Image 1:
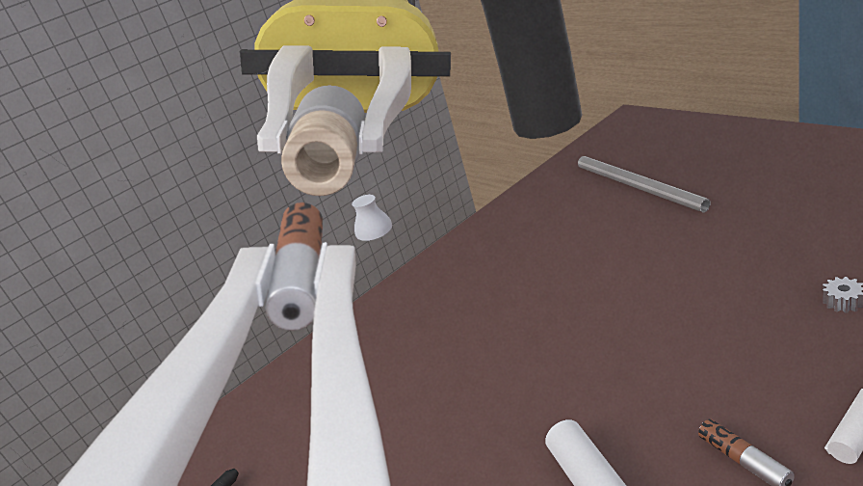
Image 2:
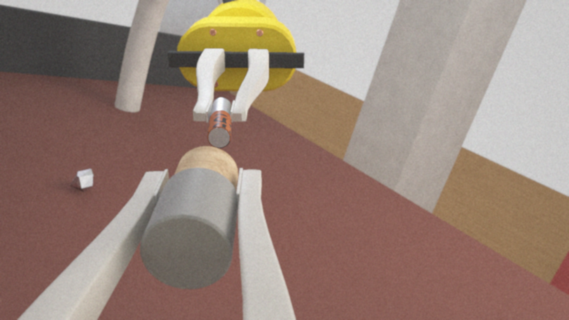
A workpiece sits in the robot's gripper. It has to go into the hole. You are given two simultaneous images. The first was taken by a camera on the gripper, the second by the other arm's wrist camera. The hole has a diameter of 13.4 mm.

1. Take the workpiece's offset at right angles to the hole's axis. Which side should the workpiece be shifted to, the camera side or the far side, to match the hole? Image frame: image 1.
The camera side, 1.9 mm.

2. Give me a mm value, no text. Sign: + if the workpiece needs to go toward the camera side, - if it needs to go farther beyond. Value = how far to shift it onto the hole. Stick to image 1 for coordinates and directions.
1.9

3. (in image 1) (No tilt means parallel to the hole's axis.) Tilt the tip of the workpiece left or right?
Right

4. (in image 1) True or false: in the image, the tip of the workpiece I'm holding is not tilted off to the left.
False
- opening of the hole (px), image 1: (317, 163)
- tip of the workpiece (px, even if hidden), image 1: (302, 220)
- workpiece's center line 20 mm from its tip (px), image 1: (298, 255)
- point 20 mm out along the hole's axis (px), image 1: (310, 186)
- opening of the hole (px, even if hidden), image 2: (208, 173)
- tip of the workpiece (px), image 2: (219, 137)
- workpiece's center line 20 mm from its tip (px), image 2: (220, 122)
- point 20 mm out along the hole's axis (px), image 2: (214, 151)
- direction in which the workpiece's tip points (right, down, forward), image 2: [0.09, 0.42, -0.90]
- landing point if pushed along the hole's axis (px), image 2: (208, 178)
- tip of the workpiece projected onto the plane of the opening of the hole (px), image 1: (318, 169)

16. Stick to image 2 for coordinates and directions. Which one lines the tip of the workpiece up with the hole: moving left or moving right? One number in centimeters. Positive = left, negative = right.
0.06
